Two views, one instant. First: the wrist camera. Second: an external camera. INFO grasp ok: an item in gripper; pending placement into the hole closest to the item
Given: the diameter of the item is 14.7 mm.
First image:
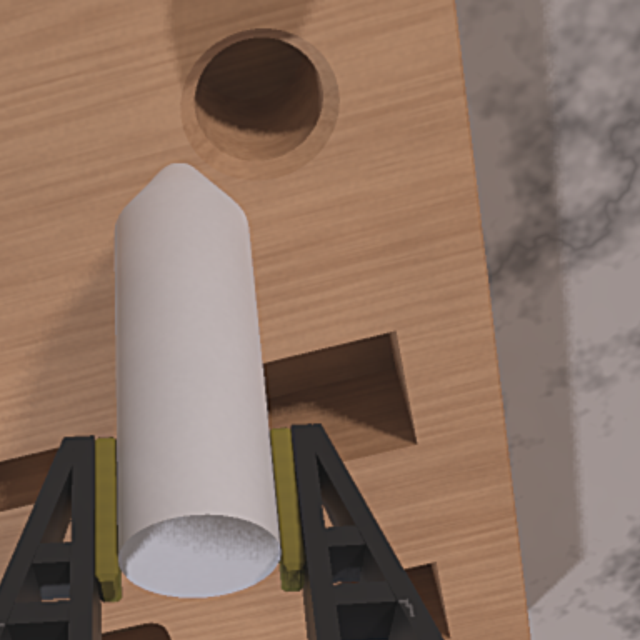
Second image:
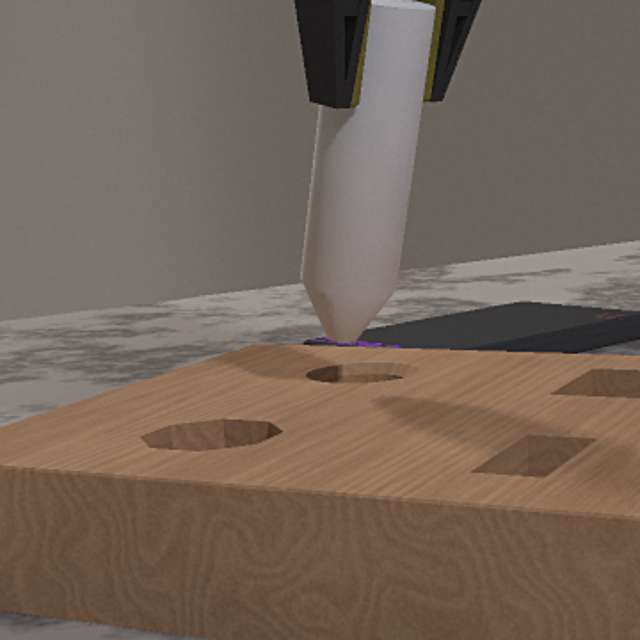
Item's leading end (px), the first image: (178,179)
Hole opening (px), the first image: (260,107)
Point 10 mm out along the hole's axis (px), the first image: (268,148)
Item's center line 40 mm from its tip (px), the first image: (195,469)
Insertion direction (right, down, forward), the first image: [-0.08, -0.68, 0.73]
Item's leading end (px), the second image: (341,337)
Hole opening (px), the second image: (361,372)
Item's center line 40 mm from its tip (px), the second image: (374,72)
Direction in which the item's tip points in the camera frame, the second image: [-0.13, 0.90, 0.42]
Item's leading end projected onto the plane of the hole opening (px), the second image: (344,385)
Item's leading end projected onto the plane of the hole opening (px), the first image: (176,148)

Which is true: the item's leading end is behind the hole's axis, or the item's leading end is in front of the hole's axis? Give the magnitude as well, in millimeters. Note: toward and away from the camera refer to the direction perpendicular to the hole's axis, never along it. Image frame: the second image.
In front, 10 mm

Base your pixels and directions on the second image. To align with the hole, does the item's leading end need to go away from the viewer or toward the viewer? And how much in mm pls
Away, 10 mm

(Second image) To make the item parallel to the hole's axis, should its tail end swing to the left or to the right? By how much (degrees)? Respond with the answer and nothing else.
Left, 10°

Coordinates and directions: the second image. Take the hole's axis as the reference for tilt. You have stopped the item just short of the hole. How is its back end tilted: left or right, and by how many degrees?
Right, 10°

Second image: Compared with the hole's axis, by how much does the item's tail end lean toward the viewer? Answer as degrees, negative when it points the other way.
+9

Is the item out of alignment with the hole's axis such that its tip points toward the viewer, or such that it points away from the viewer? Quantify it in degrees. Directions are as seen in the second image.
Away, 9°

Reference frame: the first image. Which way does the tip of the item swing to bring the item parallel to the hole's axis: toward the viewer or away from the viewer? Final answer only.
Away
